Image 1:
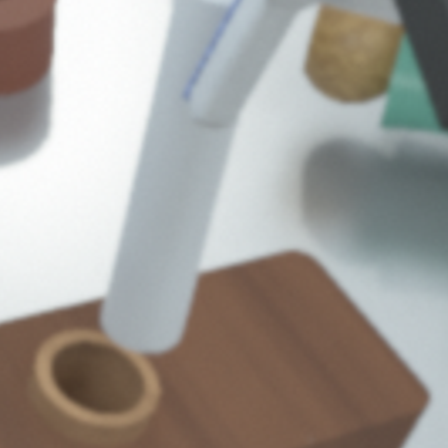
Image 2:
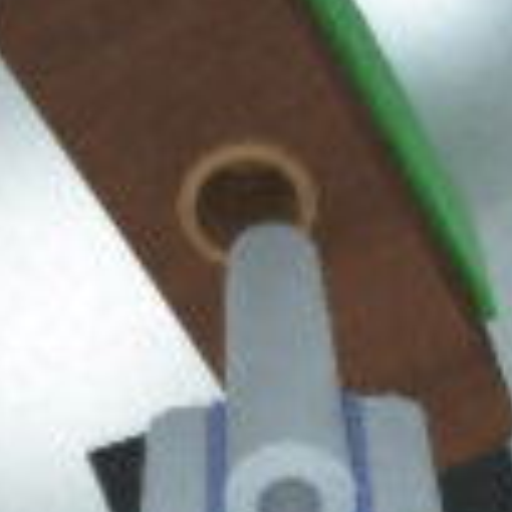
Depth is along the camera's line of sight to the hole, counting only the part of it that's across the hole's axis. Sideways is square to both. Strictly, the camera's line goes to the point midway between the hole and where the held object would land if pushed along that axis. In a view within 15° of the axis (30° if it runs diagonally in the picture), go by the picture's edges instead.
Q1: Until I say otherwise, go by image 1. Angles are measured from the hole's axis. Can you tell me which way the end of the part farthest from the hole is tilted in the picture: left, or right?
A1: Left

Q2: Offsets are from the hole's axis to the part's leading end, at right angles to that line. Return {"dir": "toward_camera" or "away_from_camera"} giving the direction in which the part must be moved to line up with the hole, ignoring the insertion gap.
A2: {"dir": "toward_camera"}

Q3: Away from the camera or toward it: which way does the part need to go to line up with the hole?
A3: toward

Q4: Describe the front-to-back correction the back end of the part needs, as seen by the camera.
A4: Leaning away from the camera

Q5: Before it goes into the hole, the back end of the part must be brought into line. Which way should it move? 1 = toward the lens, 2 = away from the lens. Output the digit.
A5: 2

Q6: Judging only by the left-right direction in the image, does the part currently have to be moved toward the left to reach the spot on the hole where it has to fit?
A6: Yes
